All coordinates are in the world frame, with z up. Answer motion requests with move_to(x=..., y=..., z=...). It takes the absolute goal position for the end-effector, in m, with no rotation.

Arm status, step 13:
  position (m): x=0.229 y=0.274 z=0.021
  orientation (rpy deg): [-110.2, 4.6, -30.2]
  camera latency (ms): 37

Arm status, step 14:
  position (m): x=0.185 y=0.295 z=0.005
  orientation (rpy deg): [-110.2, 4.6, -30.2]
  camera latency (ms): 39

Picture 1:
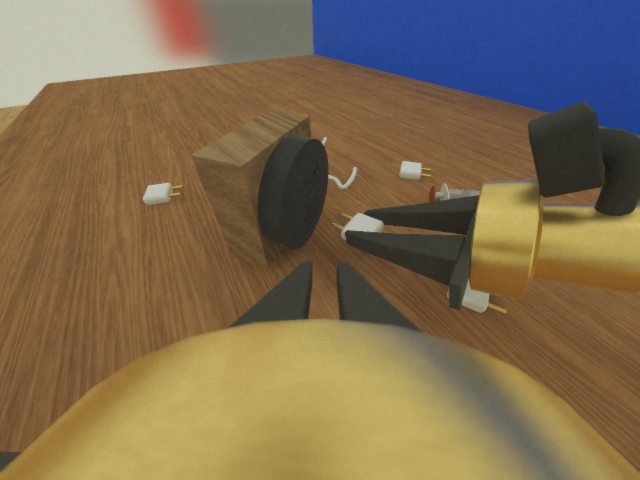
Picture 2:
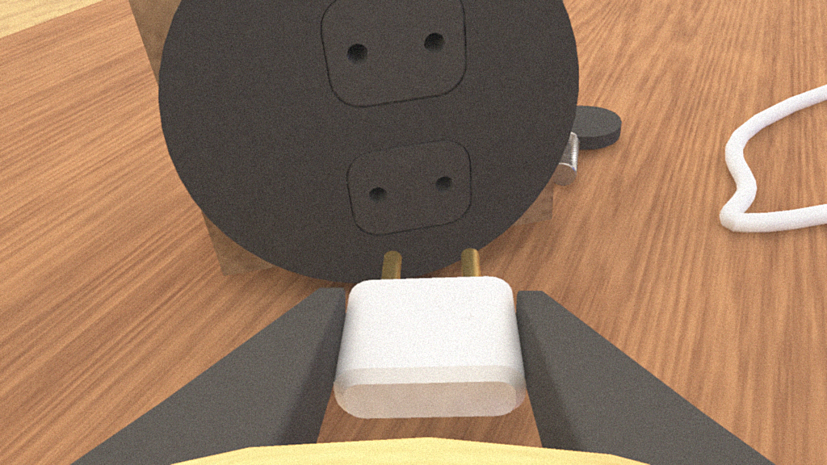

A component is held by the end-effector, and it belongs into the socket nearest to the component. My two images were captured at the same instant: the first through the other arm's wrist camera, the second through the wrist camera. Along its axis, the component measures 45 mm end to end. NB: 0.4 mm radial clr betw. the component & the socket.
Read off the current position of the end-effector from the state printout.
x=0.185 y=0.295 z=0.005
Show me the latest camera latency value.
39 ms
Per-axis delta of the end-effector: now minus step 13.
x=-0.044 y=0.021 z=-0.016
